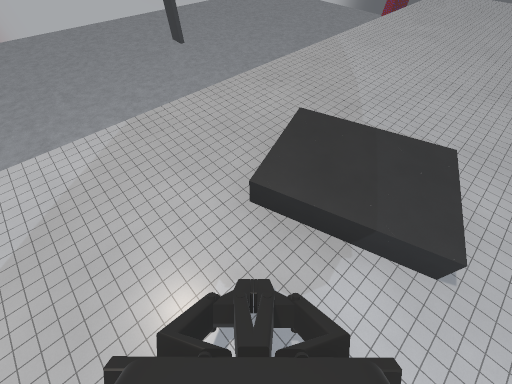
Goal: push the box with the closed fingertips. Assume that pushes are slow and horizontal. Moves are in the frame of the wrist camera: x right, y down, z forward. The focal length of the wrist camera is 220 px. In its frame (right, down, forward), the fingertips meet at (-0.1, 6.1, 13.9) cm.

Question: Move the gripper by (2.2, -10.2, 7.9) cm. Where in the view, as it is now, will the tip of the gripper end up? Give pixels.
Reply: (277, 150)

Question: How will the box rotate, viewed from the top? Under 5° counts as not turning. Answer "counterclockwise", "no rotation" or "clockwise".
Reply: clockwise
